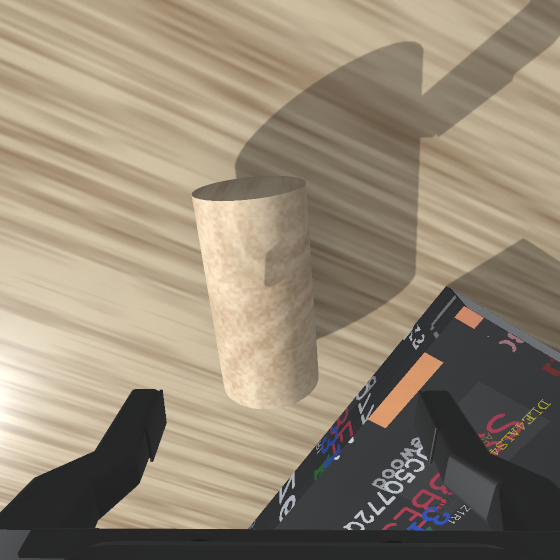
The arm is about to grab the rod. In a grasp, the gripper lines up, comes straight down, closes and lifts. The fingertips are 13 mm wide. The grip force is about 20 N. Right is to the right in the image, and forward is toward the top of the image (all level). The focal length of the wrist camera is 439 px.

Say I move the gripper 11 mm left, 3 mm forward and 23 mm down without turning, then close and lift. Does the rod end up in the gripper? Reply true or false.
false

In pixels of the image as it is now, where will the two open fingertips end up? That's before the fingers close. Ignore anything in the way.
(147, 355) and (365, 356)

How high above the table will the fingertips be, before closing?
46 mm
